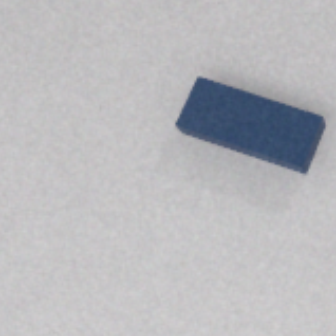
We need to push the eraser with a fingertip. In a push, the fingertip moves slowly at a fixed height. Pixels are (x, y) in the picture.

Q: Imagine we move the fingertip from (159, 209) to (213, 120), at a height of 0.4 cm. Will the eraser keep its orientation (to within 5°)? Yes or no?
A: No
